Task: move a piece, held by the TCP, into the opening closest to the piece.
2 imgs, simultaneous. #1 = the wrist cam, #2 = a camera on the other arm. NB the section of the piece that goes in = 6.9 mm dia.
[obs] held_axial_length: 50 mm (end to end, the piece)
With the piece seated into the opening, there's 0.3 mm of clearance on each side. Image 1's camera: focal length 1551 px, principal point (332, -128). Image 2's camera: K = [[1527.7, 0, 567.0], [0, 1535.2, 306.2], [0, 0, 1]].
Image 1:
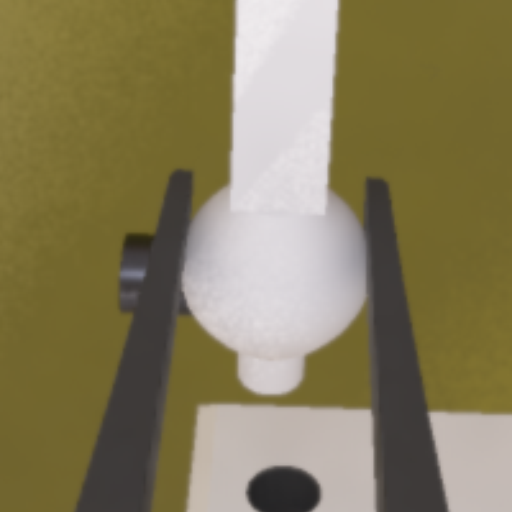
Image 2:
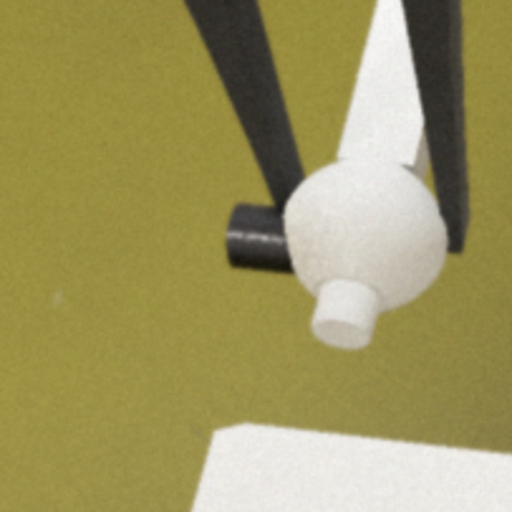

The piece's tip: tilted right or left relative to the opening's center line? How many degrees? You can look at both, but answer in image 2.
0°
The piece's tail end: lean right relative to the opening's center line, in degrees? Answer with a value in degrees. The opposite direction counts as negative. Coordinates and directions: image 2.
0
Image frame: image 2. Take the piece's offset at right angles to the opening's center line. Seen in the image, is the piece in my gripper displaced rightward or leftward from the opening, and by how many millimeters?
Leftward, 2 mm
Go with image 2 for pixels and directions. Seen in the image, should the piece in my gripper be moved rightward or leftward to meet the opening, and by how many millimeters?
Rightward, 2 mm
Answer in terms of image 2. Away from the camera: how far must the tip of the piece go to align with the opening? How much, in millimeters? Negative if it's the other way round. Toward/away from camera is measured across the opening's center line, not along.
0
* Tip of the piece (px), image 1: (270, 373)
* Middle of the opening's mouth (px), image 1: (283, 492)
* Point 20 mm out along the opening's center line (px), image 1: (291, 338)
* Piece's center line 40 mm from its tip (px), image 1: (286, 28)
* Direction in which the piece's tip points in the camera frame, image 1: [-0.05, 0.93, 0.35]
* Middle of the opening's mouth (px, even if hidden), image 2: (329, 458)
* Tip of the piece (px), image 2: (340, 334)
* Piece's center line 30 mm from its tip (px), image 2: (392, 126)
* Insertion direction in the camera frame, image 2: [-0.14, 0.85, -0.51]
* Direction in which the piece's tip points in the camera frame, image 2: [-0.14, 0.85, -0.51]
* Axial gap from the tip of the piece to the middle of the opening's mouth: 15 mm
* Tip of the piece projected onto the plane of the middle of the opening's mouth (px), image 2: (310, 456)
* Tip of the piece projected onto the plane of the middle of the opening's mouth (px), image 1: (264, 491)
